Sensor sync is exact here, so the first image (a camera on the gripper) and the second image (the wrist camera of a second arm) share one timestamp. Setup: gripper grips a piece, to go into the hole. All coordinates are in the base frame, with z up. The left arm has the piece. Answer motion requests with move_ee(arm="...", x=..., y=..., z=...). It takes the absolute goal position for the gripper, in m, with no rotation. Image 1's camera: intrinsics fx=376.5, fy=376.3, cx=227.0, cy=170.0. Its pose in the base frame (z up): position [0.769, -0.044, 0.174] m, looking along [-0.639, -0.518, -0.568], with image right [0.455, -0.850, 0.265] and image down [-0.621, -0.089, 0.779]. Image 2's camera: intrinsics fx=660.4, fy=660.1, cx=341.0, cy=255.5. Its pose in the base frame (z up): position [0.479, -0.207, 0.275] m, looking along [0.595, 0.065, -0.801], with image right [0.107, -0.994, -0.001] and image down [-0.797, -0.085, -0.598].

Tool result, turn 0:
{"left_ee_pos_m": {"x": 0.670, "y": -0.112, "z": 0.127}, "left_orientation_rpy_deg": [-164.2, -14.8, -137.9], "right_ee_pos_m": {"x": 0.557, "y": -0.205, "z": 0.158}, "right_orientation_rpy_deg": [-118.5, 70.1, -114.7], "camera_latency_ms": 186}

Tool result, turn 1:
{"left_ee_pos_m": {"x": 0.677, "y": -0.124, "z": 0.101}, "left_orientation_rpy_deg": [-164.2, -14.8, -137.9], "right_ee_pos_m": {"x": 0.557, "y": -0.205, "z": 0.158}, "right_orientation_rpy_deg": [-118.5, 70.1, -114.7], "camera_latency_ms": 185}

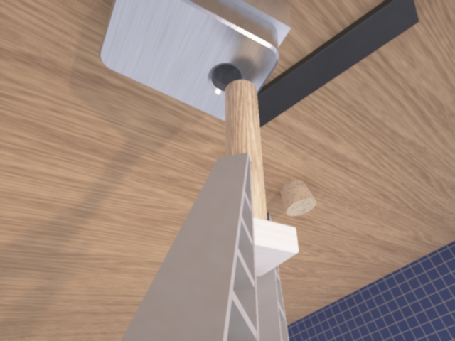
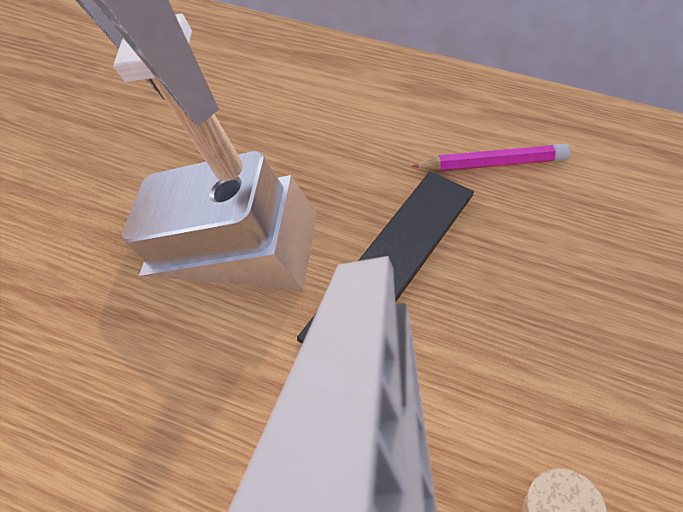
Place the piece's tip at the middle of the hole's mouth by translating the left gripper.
move_ee(arm="left", x=0.674, y=-0.121, z=0.090)
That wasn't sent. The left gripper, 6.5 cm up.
move_ee(arm="left", x=0.677, y=-0.124, z=0.166)
